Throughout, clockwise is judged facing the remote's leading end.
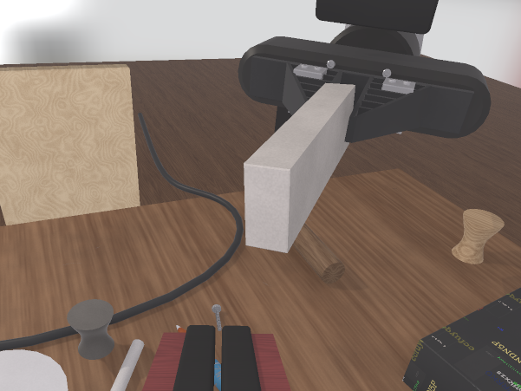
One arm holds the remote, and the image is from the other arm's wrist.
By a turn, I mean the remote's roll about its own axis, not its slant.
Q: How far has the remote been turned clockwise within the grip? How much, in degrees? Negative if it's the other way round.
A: -6
